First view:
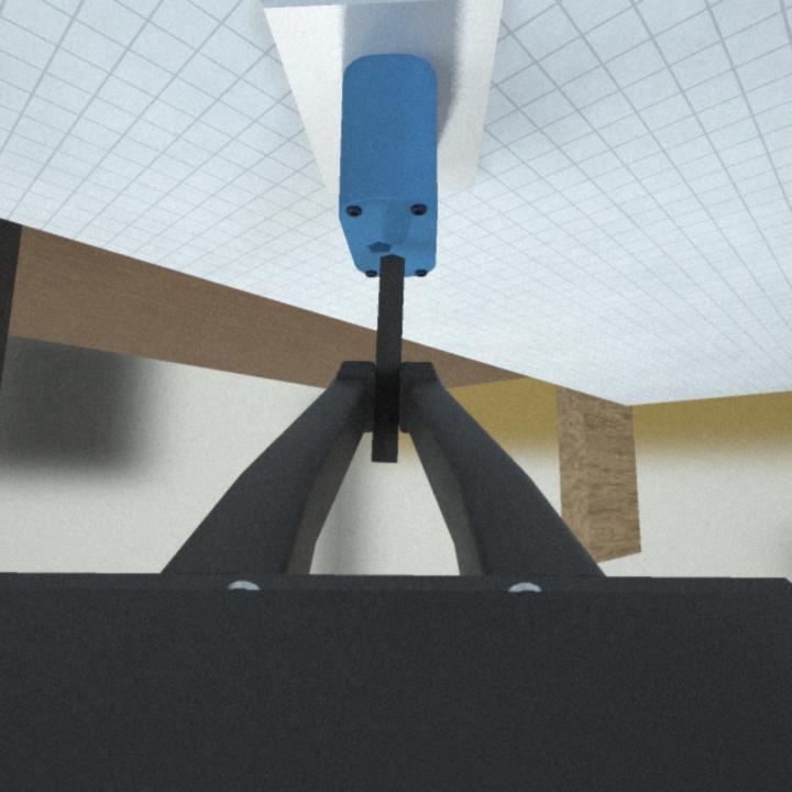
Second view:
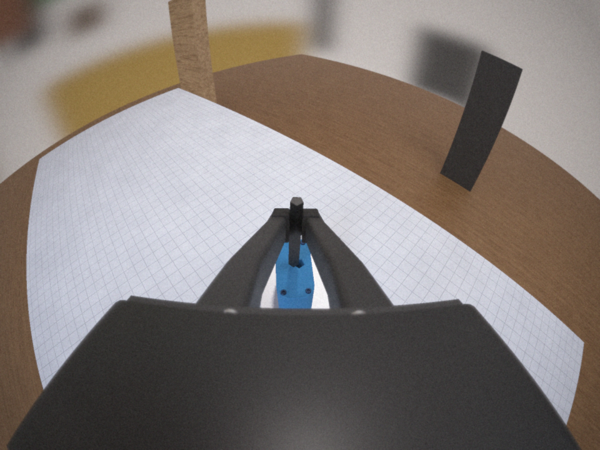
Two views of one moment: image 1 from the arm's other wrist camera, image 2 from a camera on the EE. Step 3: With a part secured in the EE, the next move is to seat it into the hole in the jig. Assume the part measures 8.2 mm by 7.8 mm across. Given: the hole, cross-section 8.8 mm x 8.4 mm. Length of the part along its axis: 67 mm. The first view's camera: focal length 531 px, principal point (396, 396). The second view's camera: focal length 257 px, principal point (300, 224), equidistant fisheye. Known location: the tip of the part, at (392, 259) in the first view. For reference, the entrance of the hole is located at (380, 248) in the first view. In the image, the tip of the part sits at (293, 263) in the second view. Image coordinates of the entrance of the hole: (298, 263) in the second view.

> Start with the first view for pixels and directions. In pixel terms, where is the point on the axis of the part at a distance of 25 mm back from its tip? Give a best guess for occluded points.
(389, 331)

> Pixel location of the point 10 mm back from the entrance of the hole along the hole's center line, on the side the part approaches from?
(379, 276)

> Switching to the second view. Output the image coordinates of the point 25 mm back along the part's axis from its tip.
(294, 243)

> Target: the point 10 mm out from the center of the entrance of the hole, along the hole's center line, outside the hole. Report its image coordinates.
(299, 256)

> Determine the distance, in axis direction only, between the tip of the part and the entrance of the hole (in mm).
5.2

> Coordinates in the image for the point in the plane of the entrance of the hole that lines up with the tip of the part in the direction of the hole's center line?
(293, 266)

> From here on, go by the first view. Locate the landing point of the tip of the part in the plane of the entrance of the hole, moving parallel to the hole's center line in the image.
(392, 244)

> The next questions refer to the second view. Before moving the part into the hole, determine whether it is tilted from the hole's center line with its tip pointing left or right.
left

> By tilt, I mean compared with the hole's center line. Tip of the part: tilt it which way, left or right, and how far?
1.6° to the right

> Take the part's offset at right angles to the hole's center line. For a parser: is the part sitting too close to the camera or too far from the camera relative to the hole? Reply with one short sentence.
It is too close to the camera.

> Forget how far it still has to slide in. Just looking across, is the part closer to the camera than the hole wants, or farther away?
closer
